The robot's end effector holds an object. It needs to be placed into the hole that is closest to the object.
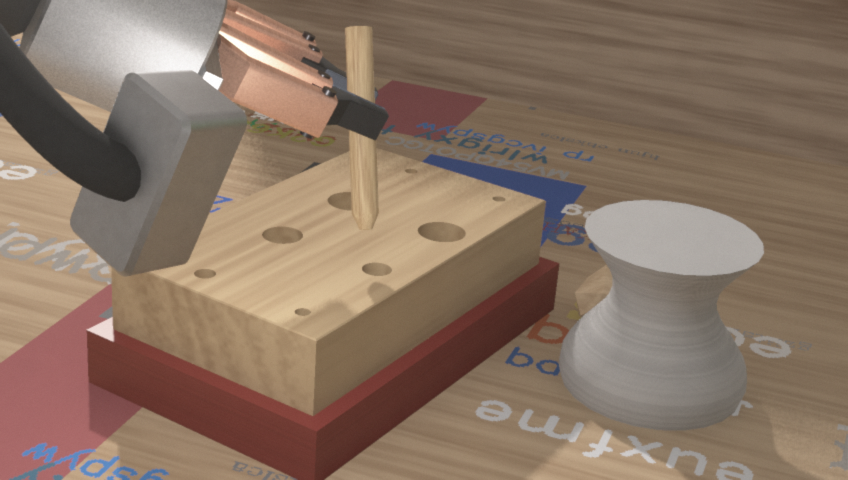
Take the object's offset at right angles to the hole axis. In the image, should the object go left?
No
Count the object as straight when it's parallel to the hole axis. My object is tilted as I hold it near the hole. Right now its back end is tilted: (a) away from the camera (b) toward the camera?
a
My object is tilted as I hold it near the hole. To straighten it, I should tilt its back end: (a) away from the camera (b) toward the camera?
b
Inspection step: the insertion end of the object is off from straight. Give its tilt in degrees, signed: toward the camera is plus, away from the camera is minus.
26°
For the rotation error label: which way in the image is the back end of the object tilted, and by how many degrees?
Left, 6°
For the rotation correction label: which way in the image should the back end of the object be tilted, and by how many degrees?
Right, 6°
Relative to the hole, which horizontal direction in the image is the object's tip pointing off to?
Right
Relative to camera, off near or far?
Far
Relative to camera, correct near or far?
Near
